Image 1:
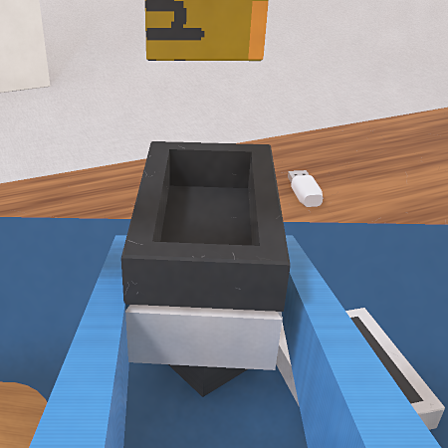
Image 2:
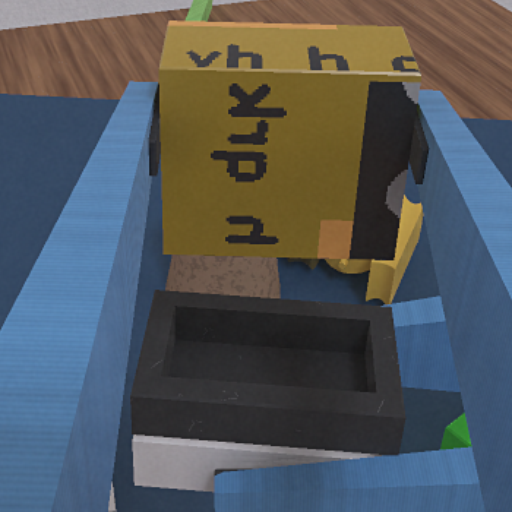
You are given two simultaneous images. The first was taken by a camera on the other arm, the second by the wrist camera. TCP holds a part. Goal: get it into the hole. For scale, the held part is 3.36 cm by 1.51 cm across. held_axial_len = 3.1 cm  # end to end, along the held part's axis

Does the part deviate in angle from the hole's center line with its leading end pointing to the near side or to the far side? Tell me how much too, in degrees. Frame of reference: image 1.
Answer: 0°
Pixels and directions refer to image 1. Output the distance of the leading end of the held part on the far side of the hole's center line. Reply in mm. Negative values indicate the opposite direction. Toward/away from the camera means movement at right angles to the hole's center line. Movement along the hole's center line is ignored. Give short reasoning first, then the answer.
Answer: Image 1: leading end at (200, 30), hole at (208, 190)
Image 2: leading end at (277, 227), hole at (270, 347)
Let g be the gap along the axis, d the offset away from image 1's camera, and s the offset to the right in image 1
s ≈ -2.1 mm
In image 1 it looks 24.3 mm out along the axis: 0.89 g + 0.46 d + 0.01 s = 24.3
In image 2 it looks -0.2 mm across the axis (right is positive): -1.0 d - 0.03 s = -0.2
Solving: g = 27.2 mm, d = 0.3 mm
=> 0.3
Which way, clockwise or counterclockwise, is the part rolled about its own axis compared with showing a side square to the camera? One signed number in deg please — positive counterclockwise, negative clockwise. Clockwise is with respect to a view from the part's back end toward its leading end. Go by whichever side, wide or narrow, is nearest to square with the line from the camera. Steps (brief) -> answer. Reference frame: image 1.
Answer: Across its leading end, its midline runs from (151, 30) to (250, 30)
Square to the camera, that would run from (151, 30) to (250, 31)
So it's rolled about 2° counterclockwise
=> 2
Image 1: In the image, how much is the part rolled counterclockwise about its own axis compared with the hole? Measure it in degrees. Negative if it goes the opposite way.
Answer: 3
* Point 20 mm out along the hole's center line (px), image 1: (212, 79)
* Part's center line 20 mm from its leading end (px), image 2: (283, 113)
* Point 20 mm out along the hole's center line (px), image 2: (276, 255)
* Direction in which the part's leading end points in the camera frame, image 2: [-0.02, 0.87, 0.50]
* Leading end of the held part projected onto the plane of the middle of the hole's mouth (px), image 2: (268, 356)
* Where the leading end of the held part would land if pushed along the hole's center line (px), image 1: (196, 189)
